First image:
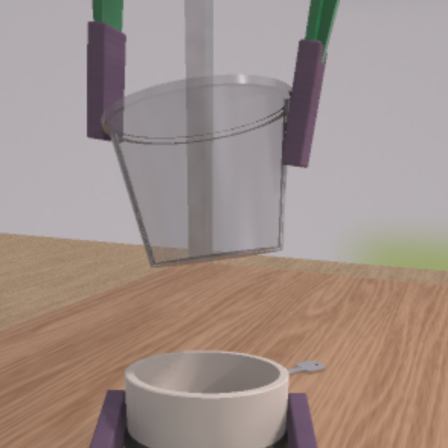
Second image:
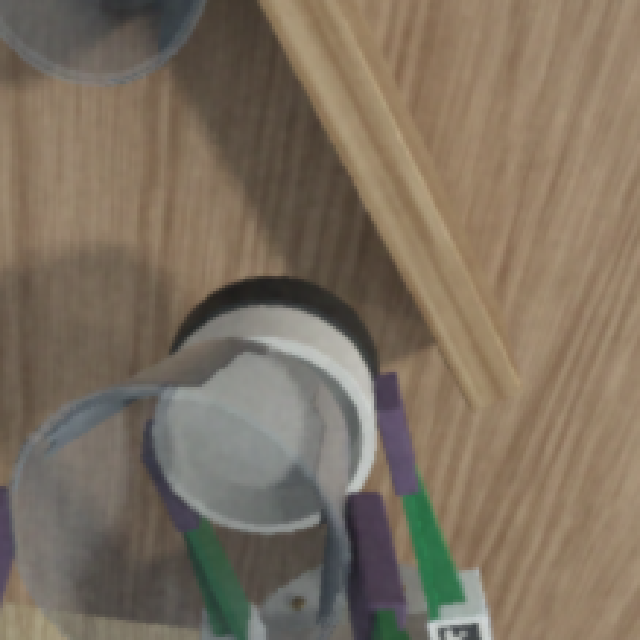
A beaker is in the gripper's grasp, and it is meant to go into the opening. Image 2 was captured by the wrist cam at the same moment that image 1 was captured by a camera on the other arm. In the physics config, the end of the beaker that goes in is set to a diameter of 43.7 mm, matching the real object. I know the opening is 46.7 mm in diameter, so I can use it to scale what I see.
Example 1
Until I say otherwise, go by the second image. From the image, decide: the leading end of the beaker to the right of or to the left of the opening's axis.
Left

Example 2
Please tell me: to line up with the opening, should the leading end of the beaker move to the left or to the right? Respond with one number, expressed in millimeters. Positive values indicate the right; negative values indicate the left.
4.7

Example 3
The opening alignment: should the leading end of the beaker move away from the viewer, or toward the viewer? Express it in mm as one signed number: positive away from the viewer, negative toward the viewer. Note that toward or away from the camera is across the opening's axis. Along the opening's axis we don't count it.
17.0

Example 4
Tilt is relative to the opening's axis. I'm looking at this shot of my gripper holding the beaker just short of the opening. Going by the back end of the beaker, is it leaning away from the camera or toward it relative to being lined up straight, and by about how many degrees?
Toward the camera, 2°

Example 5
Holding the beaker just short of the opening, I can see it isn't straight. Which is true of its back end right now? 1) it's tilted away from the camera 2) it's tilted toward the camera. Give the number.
2

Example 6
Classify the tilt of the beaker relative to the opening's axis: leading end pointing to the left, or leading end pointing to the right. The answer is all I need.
Right

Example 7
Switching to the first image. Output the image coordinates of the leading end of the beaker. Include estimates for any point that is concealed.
(216, 259)

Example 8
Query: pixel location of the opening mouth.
(207, 370)

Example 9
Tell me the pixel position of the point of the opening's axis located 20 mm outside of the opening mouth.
(207, 306)

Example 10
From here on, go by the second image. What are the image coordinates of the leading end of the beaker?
(240, 444)

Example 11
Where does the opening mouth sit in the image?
(262, 442)

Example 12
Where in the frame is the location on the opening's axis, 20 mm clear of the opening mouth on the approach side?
(255, 486)

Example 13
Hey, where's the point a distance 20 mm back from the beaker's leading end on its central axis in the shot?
(210, 490)

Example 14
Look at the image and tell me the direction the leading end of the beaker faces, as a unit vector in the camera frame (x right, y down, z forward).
[0.28, -0.50, 0.82]

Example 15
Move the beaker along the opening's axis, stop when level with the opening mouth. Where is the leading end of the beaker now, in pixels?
(254, 373)

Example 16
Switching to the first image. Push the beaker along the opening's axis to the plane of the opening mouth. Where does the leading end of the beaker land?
(215, 356)
